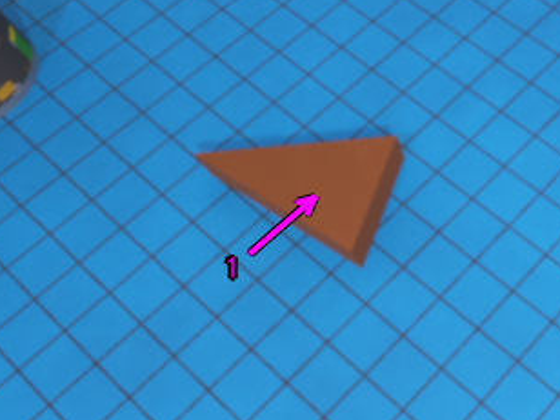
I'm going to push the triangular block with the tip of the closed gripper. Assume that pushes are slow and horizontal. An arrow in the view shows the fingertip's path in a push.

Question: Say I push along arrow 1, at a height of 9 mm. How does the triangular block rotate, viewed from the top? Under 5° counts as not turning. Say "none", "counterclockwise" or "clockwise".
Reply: none
